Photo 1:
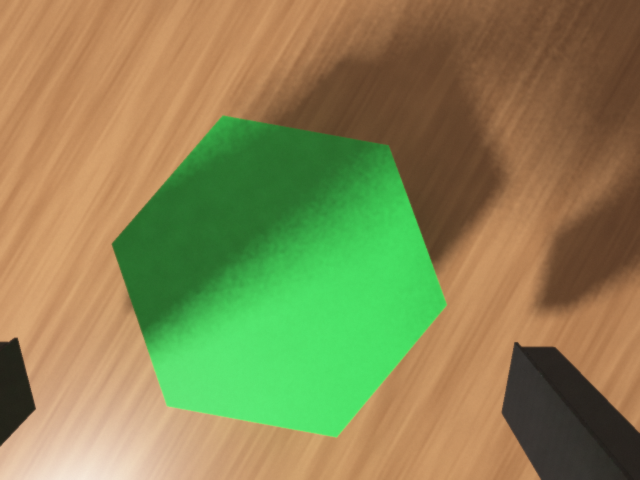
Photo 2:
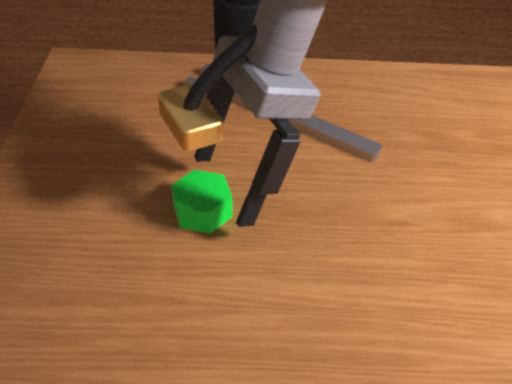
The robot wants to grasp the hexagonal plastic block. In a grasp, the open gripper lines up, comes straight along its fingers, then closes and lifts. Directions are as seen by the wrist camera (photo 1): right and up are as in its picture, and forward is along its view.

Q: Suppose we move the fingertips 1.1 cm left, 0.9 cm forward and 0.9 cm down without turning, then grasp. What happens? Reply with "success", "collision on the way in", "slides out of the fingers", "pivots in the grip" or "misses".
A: slides out of the fingers

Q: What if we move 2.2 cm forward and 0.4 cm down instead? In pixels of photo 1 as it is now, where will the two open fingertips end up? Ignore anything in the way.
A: (91, 360) and (466, 364)
